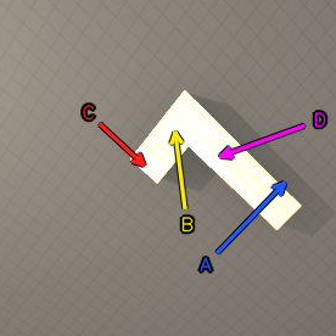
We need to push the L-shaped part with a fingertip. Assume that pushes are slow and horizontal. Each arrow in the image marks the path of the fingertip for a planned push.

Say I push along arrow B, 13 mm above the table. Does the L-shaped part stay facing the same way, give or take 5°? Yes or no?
No

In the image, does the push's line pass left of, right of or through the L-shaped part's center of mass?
Left of it

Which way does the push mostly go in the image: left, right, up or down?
up
